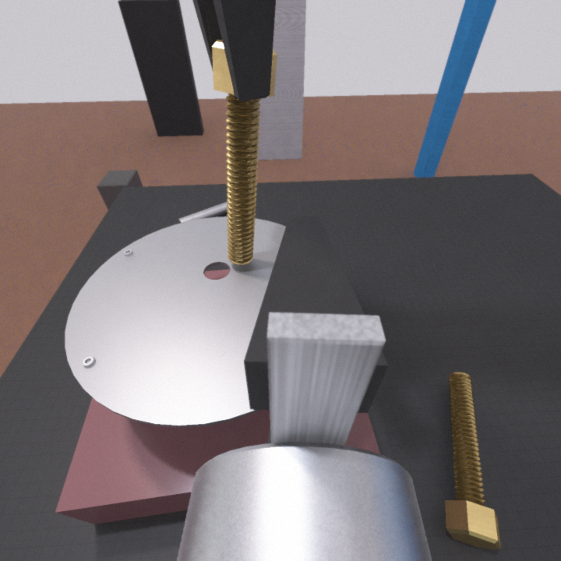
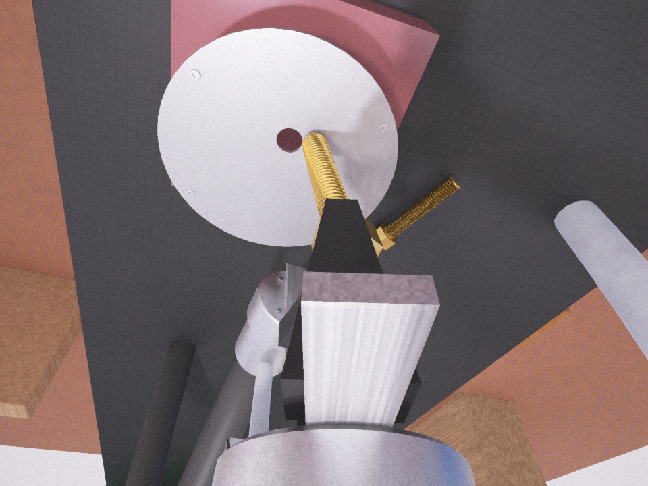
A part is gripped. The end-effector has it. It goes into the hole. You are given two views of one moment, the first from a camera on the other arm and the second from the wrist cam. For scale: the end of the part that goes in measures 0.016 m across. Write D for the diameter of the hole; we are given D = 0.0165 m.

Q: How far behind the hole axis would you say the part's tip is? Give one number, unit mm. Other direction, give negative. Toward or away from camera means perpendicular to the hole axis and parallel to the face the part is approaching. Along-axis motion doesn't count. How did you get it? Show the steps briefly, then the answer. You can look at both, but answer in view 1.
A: View 1: tip at [240, 257], hole at [216, 270]
View 2: tip at [314, 144], hole at [289, 140]
Let g be the gap along the axis, d the offset away from view 1's camera, and s the offset to the right in view 1
s ≈ 15.7 mm
In view 1 it looks 4.7 mm out along the axis: 0.75 g + 0.66 d - 0.04 s = 4.7
In view 2 it looks -0.1 mm out along the axis: 0.46 g - 0.89 d - 0.02 s = -0.1
Solving: g = 5.0 mm, d = 2.4 mm
So: 2.4
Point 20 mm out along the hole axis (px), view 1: [210, 245]
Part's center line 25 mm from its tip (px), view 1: [241, 222]
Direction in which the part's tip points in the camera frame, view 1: [-0.12, 0.75, 0.65]
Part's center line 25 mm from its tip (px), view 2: [320, 164]
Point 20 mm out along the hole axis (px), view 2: [287, 156]
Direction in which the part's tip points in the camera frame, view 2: [-0.16, -0.65, 0.74]
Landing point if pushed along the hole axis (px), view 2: [314, 140]
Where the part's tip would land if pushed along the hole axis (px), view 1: [241, 263]
